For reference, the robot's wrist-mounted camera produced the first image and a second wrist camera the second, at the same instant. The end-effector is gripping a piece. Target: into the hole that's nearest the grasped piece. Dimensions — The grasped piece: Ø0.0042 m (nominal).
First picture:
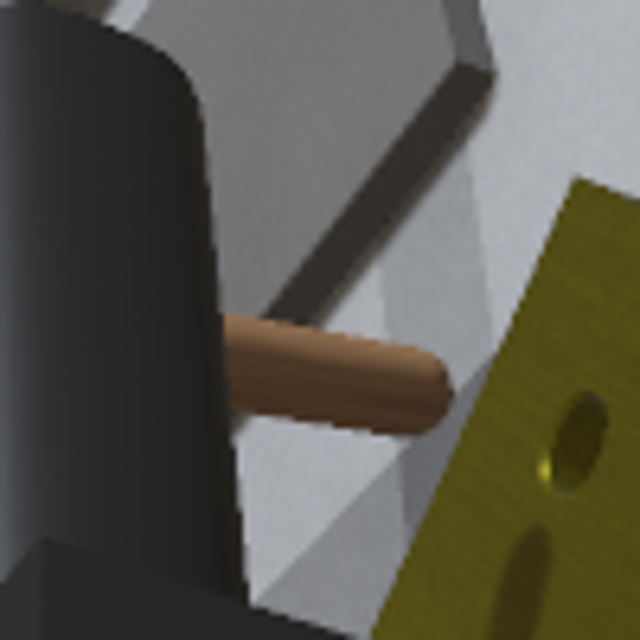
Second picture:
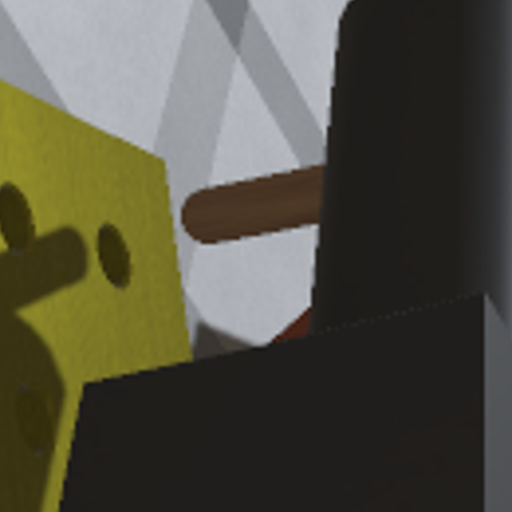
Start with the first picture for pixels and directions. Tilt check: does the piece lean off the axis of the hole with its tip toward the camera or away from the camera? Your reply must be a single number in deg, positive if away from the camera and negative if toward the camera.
4

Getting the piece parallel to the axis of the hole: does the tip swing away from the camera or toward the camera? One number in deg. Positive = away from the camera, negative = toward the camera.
-4
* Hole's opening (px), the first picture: (572, 444)
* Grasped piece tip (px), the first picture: (445, 398)
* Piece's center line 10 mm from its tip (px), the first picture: (249, 365)

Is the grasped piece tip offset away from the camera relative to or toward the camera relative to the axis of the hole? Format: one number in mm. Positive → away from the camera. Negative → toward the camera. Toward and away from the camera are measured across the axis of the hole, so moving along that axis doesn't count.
1.3

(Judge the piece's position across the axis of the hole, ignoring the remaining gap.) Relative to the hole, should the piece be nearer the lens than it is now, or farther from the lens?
Nearer
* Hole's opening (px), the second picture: (114, 256)

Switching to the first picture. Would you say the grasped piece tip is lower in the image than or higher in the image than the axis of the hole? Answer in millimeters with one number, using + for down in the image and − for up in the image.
-0.1
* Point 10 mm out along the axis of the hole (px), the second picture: (234, 227)
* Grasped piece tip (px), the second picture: (185, 220)
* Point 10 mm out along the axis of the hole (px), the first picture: (387, 380)
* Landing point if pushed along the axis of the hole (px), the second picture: (111, 238)
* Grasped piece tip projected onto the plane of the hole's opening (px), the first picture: (559, 437)
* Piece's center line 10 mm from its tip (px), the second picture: (302, 197)
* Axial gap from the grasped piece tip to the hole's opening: 6.3 mm
